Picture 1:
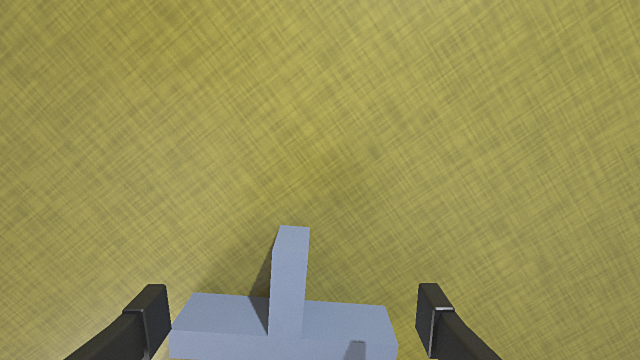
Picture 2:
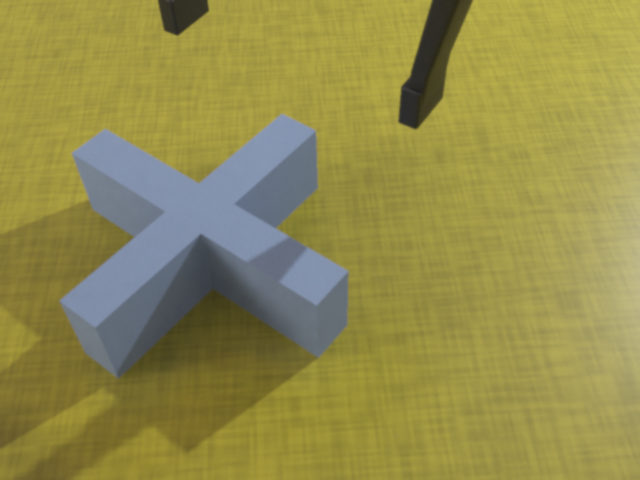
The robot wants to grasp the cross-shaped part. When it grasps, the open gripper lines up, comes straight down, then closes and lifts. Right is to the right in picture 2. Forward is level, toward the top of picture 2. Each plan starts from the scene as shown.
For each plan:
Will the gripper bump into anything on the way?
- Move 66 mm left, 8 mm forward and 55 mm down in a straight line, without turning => Yes.
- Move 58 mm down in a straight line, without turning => No.
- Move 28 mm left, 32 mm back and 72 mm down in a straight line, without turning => Yes.
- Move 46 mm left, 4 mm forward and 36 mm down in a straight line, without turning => No.
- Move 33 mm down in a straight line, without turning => No.
